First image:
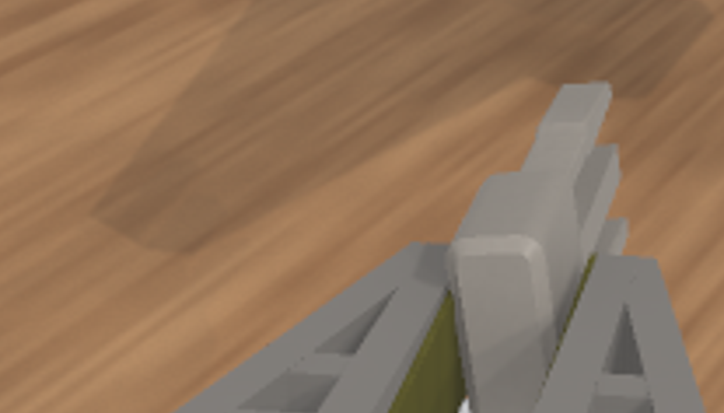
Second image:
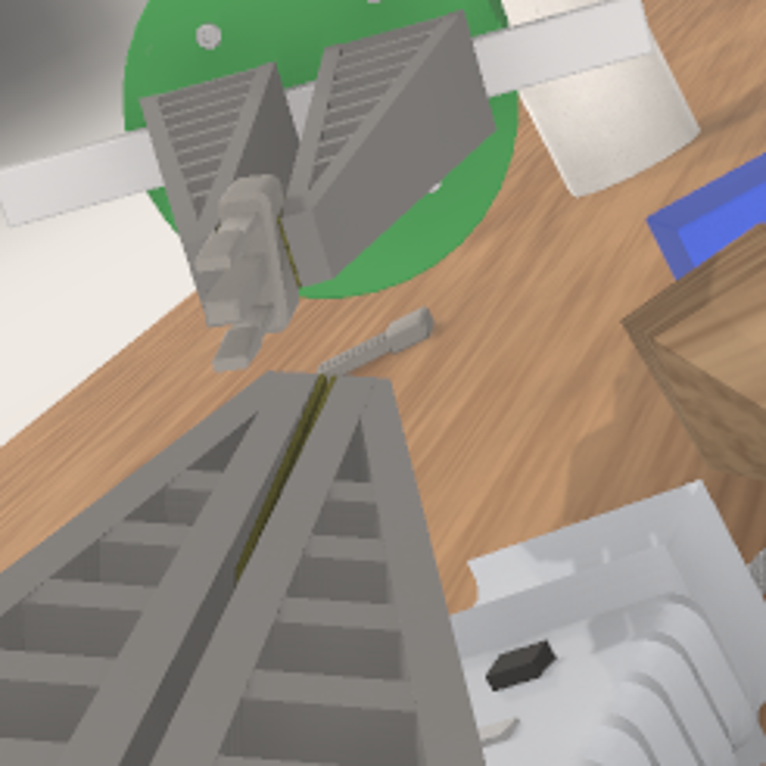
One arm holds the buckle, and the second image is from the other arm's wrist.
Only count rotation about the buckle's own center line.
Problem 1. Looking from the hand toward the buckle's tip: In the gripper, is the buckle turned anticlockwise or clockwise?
Anticlockwise
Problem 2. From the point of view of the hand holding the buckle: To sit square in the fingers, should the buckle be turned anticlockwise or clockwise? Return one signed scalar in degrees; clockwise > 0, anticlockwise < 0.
8
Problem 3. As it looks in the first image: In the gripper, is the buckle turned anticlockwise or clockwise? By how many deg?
8° anticlockwise
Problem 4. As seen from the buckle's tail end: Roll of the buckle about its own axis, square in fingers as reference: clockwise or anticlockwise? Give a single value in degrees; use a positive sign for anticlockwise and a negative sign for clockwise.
8
